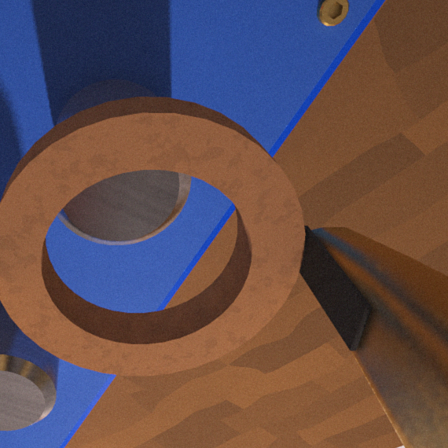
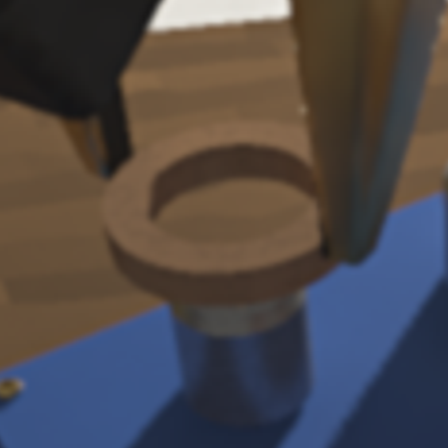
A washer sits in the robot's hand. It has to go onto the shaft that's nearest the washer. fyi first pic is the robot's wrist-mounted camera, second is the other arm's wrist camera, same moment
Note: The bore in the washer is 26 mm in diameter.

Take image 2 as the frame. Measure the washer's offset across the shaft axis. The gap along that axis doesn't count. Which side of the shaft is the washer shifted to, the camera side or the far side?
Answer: The far side, 5.5 mm.

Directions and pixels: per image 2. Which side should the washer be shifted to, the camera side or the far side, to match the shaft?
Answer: The camera side, 5.5 mm.

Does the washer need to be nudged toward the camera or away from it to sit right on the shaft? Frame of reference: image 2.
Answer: Toward it

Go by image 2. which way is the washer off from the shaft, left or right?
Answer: right

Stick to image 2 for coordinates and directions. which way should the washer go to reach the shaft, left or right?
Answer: left
